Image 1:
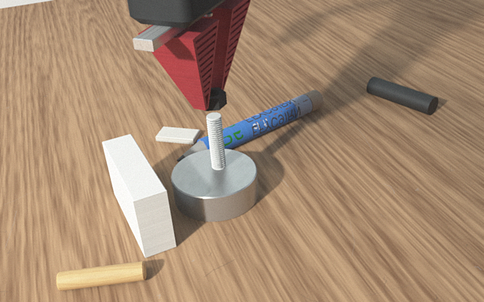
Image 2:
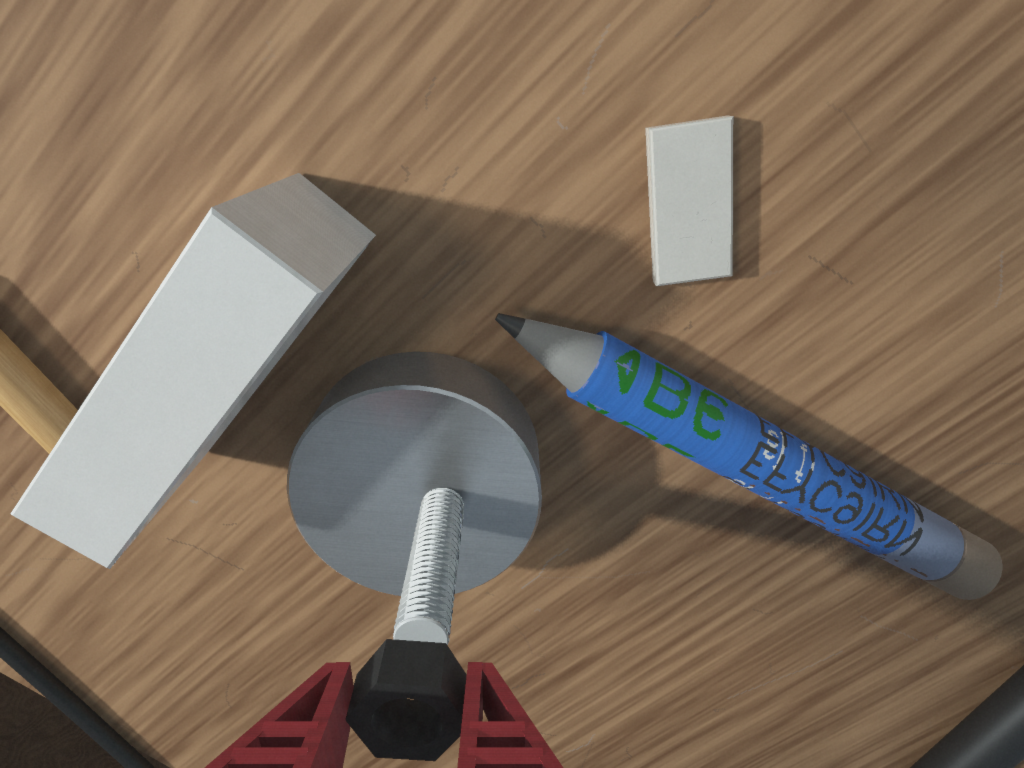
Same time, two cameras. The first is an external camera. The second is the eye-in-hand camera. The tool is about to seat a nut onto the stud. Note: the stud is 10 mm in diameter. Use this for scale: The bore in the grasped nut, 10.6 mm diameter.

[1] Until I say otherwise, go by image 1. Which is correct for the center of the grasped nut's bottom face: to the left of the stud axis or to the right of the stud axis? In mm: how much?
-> left, 0.1 mm
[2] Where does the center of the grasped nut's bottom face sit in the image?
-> (212, 105)
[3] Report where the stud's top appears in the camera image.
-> (213, 115)
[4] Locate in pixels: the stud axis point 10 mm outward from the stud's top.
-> (212, 101)
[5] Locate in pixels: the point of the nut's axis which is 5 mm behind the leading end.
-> (211, 98)
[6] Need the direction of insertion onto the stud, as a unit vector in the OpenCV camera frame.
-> [0.06, 0.84, 0.54]
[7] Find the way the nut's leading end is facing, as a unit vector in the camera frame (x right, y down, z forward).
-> [0.07, 0.84, 0.53]
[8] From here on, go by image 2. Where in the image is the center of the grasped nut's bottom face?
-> (414, 676)
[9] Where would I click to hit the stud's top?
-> (420, 639)
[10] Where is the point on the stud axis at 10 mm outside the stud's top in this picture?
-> (412, 689)
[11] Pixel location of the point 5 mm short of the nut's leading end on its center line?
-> (410, 703)
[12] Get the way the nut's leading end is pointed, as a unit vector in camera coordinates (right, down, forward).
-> [-0.01, -0.41, 0.91]
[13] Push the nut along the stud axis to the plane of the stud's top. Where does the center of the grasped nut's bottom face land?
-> (420, 639)
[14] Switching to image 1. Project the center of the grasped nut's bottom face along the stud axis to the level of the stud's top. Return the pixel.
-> (213, 115)
